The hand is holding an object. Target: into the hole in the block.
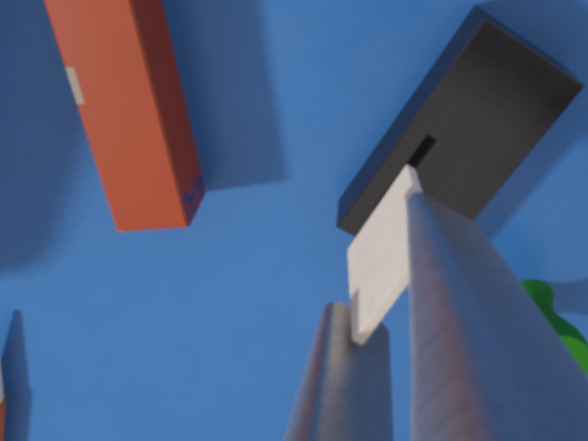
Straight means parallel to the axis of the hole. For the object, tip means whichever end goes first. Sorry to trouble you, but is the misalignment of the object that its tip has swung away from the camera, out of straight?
Yes

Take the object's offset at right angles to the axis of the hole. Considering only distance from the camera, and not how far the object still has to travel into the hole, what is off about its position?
It is too close to the camera

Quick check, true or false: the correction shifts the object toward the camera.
False

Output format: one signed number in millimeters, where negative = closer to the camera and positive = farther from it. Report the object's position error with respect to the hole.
-5

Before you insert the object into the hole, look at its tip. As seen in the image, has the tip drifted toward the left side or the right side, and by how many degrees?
The left side, 3 degrees

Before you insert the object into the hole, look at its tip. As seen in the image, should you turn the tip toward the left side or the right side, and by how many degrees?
The right side, 3 degrees

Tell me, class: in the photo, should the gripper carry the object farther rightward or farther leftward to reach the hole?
It should carry it farther rightward.

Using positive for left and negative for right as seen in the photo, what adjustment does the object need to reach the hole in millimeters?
-6 mm
